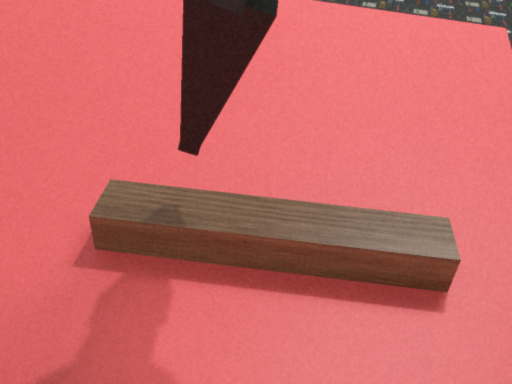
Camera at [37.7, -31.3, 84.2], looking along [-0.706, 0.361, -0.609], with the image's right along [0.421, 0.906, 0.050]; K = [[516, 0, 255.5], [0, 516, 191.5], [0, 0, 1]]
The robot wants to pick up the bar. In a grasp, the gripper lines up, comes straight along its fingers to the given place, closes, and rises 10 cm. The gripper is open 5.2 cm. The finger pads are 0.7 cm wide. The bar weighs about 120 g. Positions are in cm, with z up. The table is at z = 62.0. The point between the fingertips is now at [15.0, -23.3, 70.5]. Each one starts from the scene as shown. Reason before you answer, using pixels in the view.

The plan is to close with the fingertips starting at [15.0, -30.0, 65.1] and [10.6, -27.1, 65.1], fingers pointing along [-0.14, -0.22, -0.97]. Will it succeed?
Open fingertips: [85, 226] and [118, 172]
Their height above the table: 3.1 cm
Way in: clear.
Between the pads: nothing. They close 0.4 cm short of it.
Answer: No.

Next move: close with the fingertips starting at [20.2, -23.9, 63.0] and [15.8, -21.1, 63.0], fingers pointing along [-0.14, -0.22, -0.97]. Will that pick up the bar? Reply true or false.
Open fingertips: [224, 288] and [238, 225]
Their height above the table: 1.0 cm
Way in: a finger hits the bar at [254, 206].
Answer: false

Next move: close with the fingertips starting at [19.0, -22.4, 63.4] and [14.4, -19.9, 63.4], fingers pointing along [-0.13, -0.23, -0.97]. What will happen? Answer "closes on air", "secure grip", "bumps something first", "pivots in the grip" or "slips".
Open fingertips: [240, 259] and [248, 202]
Their height above the table: 1.4 cm
Way in: clear.
The fingers overlap it by 1.3 cm from their tips.
Width at the pads: 3.6 cm
Once gripped, the pads press on it head-on.
Weight: about 120 g
Center of mass: [271, 233]
The pads can hold that.
Answer: secure grip
